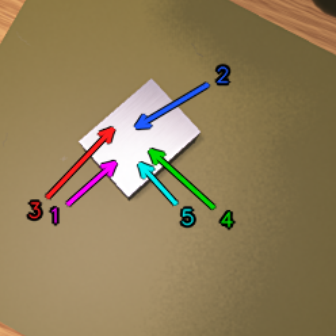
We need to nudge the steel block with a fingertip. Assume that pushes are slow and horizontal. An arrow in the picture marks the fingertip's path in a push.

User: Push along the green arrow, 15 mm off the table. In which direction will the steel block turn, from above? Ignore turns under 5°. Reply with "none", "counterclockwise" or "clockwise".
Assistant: none
